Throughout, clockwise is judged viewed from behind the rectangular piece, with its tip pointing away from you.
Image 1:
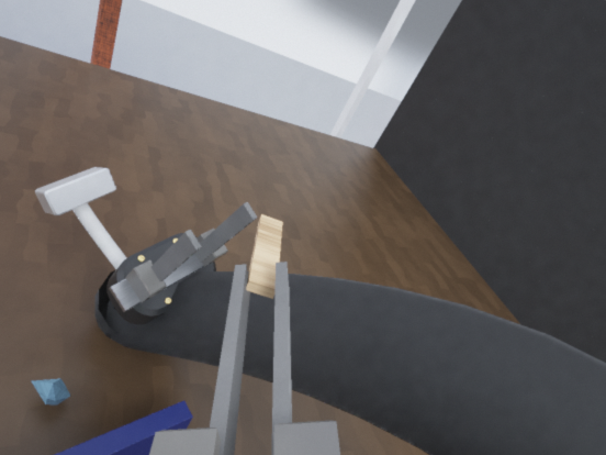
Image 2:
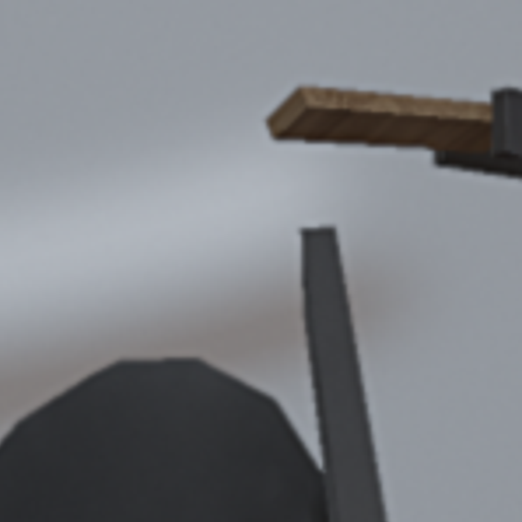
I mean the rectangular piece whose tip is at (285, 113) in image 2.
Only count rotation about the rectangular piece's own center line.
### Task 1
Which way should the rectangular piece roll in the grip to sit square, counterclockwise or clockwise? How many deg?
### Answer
25° counterclockwise
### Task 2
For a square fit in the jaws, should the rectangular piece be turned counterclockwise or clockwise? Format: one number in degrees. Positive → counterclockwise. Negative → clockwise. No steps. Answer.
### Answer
+25
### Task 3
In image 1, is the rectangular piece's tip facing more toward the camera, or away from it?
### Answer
away
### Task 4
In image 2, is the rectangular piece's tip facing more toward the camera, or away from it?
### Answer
toward
